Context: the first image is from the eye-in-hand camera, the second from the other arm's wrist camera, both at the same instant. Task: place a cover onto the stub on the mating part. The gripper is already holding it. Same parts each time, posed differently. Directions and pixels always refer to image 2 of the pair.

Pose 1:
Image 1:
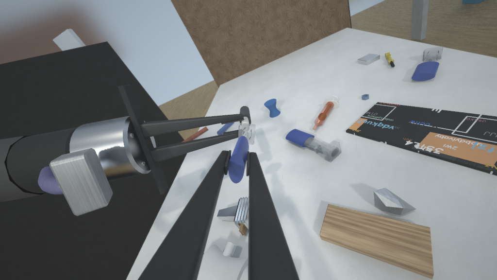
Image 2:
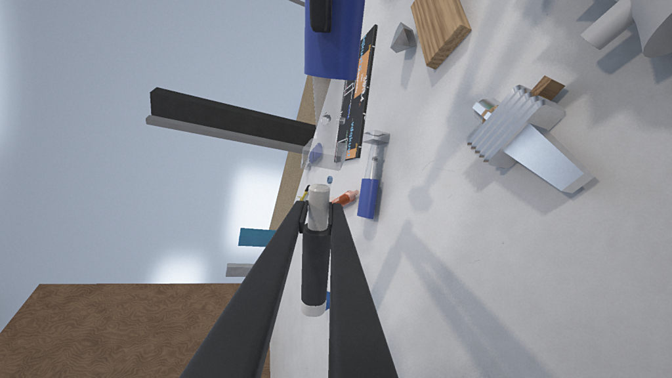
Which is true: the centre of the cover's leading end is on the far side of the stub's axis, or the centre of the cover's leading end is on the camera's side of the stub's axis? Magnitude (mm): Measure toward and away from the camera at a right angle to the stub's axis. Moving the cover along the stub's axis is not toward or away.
1 mm to the far side

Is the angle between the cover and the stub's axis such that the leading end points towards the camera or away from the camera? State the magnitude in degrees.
7 deg away

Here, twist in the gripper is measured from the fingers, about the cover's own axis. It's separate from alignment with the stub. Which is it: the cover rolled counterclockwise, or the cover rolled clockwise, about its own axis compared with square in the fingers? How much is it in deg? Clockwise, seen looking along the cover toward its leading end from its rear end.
0 deg

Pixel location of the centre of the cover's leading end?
(324, 160)

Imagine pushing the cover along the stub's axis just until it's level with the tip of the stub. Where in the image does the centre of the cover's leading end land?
(323, 185)

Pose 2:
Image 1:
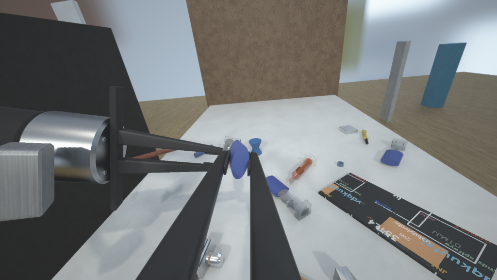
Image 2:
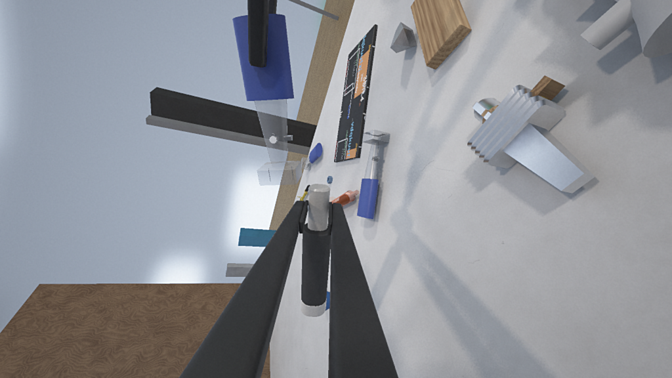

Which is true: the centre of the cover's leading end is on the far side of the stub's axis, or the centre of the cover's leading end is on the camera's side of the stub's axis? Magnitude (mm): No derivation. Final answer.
4 mm to the far side

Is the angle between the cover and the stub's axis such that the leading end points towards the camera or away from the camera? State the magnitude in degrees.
5 deg towards

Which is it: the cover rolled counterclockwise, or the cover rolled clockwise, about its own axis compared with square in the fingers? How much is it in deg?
8 deg clockwise

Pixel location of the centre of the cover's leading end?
(281, 179)

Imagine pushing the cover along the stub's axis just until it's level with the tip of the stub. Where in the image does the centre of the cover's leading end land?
(281, 183)

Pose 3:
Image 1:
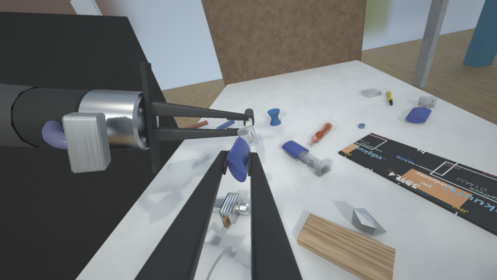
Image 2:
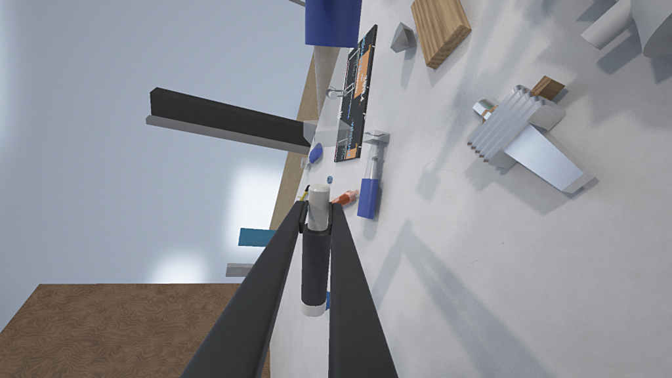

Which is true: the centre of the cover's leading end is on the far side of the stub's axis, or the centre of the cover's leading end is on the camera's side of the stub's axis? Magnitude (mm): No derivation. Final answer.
0 mm

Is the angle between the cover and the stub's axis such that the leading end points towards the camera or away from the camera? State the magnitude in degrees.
6 deg away

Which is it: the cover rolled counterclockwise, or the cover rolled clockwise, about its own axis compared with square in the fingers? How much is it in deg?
25 deg counterclockwise

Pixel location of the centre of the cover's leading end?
(326, 140)

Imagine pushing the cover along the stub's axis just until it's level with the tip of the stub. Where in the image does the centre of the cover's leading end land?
(323, 186)

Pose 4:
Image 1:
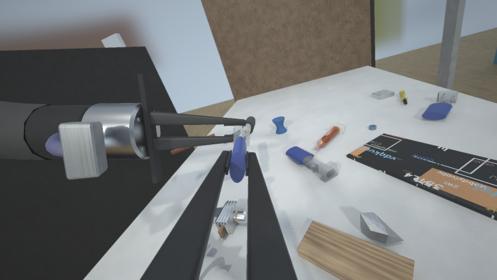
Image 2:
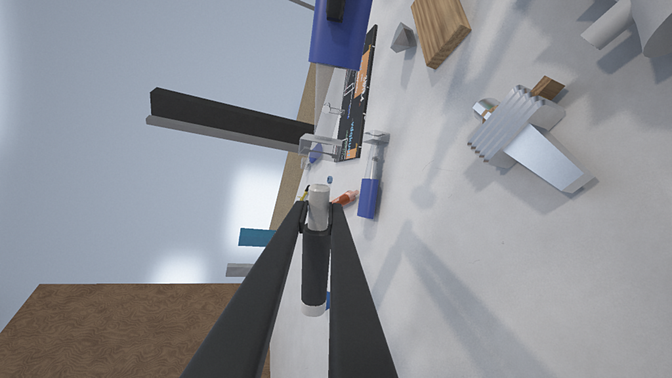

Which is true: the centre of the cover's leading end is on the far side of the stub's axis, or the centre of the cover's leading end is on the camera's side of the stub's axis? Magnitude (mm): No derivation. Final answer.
2 mm to the camera's side

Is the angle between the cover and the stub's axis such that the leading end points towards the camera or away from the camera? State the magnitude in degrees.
4 deg towards

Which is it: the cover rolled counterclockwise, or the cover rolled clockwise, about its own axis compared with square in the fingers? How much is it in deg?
0 deg

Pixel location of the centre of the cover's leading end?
(320, 155)

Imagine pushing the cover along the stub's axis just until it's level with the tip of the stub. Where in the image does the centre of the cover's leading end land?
(318, 188)

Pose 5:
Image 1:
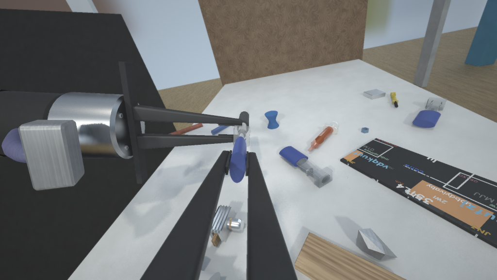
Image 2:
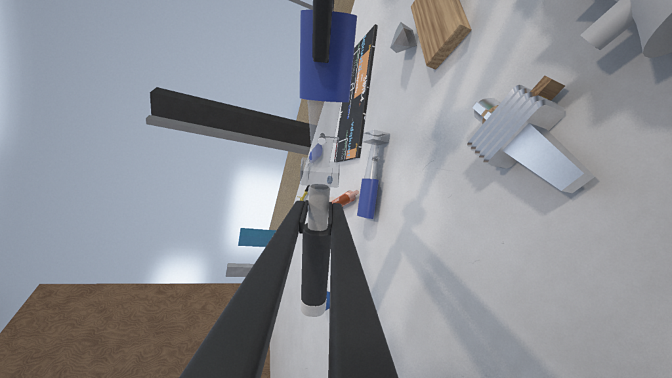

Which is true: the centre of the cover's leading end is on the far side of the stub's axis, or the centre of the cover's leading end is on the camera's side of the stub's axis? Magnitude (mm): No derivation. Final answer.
0 mm

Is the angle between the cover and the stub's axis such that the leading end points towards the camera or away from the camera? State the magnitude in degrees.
0 deg

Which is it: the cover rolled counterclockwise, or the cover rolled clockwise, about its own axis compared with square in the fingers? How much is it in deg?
0 deg

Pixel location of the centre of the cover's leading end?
(320, 180)

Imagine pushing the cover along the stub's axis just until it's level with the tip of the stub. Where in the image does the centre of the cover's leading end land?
(319, 186)
